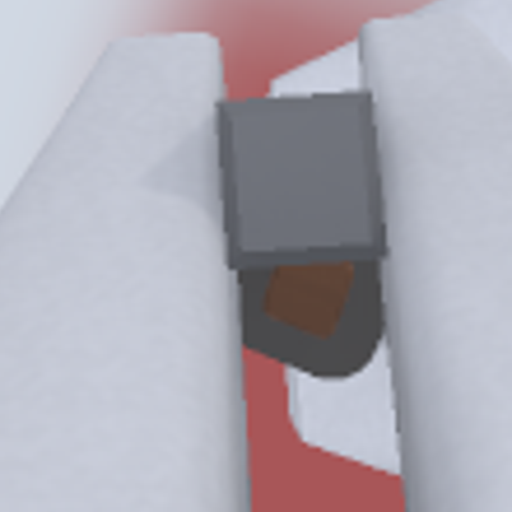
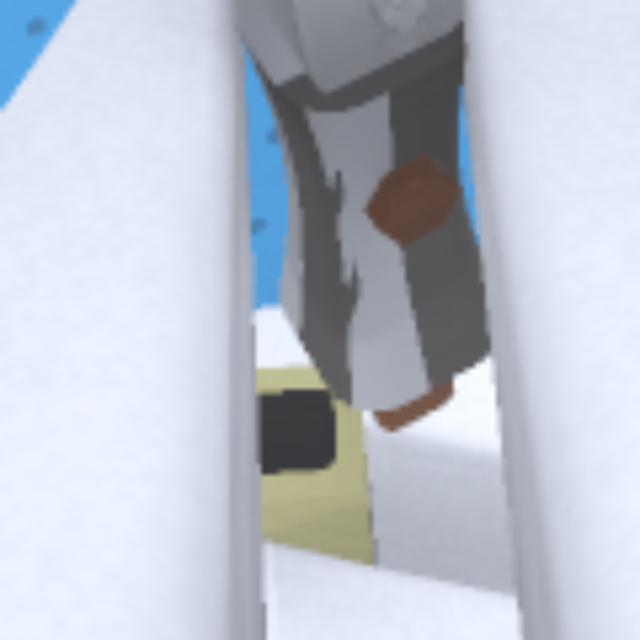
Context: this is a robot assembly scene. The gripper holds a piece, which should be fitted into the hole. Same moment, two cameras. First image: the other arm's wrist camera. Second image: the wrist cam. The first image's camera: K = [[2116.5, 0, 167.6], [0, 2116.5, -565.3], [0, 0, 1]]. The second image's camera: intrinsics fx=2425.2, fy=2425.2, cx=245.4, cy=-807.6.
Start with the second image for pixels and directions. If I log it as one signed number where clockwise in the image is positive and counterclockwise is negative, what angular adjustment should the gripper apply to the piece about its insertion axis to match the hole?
25°

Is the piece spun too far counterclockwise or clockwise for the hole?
Counterclockwise

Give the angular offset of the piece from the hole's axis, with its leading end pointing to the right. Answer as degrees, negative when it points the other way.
2

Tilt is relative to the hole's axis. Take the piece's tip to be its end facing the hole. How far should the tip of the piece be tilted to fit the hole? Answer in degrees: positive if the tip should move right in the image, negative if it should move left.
-2°

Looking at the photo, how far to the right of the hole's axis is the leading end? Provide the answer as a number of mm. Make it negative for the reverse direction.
6.2

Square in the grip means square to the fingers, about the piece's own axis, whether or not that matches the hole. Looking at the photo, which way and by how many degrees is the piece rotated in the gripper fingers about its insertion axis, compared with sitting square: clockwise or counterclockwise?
counterclockwise, 25°

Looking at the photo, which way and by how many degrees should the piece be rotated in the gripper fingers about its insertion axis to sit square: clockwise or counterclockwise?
clockwise, 25°

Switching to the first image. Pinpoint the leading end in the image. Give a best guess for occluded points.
[307, 290]

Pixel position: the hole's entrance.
[300, 178]

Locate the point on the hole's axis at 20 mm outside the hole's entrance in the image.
[300, 178]

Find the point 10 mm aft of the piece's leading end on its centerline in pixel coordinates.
[309, 275]

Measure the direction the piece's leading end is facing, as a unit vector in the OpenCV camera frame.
[-0.07, -0.29, -0.95]

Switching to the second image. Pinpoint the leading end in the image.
[402, 388]

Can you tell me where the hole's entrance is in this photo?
[291, 430]

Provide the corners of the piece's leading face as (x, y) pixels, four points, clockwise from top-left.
[353, 377], [416, 342], [453, 400], [389, 436]

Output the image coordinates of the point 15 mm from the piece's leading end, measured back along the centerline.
[376, 204]

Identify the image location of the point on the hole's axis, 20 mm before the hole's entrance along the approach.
[262, 179]

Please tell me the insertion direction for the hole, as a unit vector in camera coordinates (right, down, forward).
[0.08, 0.87, 0.48]

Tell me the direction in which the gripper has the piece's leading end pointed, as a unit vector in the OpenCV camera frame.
[0.12, 0.86, 0.50]

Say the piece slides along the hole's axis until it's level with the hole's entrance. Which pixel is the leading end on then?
[405, 420]

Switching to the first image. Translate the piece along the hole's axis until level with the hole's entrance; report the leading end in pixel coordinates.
[308, 292]
